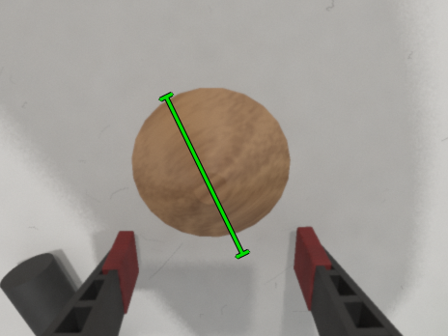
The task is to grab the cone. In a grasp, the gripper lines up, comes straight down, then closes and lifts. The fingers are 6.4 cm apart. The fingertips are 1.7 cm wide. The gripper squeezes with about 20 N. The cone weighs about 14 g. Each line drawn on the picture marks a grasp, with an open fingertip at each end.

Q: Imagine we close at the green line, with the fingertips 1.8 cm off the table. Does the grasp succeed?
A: No.
